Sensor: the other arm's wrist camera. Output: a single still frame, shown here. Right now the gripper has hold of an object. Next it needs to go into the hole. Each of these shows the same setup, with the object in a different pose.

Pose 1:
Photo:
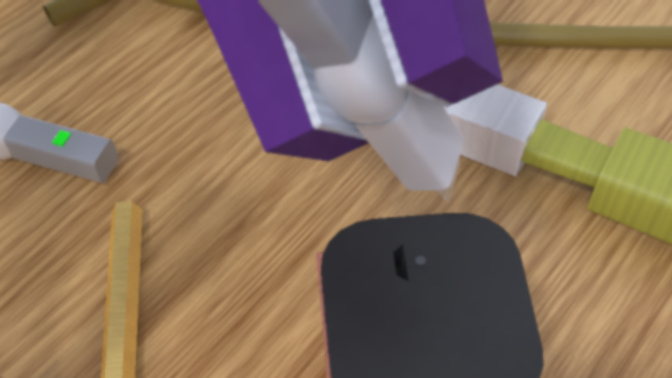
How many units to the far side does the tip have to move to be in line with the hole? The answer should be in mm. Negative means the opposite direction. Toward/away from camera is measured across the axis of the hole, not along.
-8.5
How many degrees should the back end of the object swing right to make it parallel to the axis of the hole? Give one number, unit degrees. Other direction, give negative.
29
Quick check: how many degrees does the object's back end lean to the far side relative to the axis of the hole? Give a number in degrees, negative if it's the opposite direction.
-7
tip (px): (450, 183)
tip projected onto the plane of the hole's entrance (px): (443, 231)

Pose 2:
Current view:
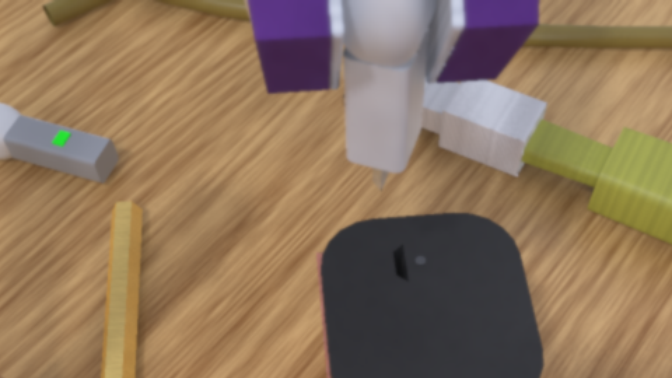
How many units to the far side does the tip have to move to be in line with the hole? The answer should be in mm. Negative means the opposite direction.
3.5
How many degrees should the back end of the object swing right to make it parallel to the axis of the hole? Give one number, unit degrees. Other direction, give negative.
0
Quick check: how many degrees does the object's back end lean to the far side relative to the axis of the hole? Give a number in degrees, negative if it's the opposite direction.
0
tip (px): (383, 171)
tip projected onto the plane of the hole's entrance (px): (380, 277)

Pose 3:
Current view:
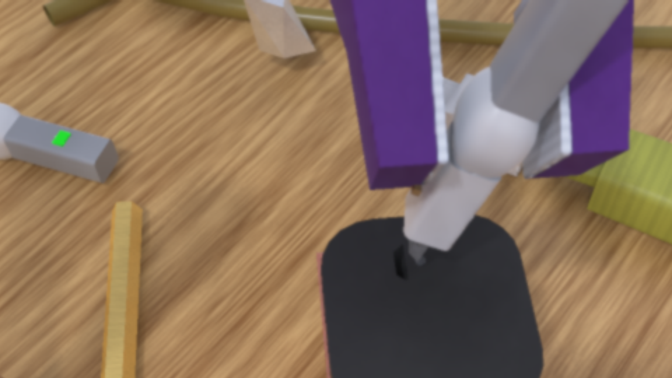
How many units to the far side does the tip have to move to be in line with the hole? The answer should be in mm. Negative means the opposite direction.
-1.6
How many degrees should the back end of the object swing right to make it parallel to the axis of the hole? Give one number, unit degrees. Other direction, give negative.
-21
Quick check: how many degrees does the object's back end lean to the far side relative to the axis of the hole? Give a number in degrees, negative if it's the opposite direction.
4
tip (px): (413, 243)
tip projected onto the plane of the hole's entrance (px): (412, 257)

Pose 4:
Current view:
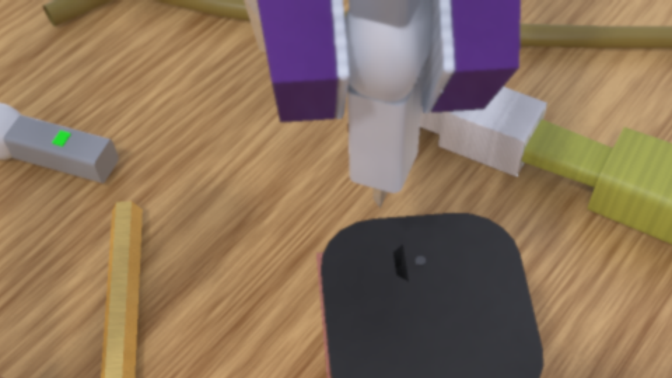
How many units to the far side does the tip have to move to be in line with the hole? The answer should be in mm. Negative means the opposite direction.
-3.3
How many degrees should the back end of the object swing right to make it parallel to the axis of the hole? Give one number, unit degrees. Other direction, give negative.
0
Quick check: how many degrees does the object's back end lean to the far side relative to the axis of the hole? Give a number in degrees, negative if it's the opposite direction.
0
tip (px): (383, 190)
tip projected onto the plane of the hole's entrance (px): (381, 248)

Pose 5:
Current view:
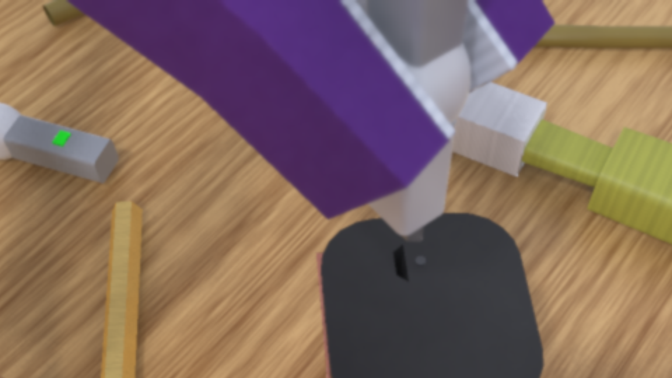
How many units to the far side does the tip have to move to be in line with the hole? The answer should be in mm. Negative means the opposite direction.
8.3
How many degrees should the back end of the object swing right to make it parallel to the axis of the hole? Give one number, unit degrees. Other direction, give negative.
0
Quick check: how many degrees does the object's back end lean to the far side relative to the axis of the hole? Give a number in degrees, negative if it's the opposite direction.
0
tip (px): (401, 228)
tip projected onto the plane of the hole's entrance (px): (396, 298)
